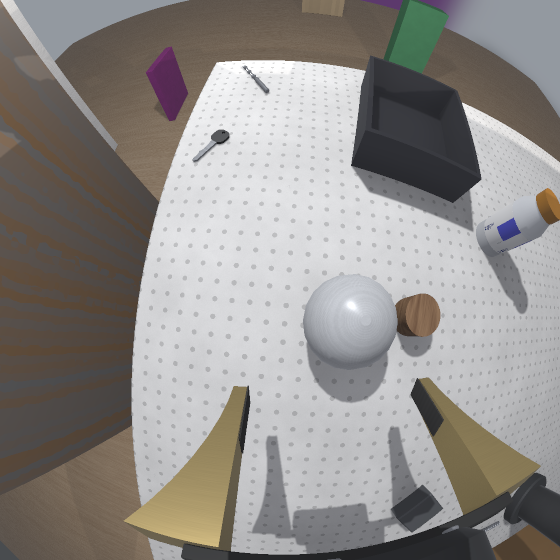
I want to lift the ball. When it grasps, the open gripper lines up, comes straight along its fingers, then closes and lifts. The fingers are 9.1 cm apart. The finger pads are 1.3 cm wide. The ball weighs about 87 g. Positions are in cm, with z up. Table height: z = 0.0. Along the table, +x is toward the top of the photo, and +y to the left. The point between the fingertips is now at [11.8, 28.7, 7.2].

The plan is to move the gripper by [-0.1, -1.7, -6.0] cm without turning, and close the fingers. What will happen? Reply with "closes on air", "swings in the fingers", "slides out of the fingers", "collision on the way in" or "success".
closes on air

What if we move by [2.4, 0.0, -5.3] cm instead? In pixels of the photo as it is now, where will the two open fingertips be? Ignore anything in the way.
[258, 343] and [379, 341]

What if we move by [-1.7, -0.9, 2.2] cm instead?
[265, 441] and [444, 421]

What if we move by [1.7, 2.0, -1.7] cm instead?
[219, 357] and [371, 357]

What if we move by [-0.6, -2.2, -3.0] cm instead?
[290, 391] and [418, 381]
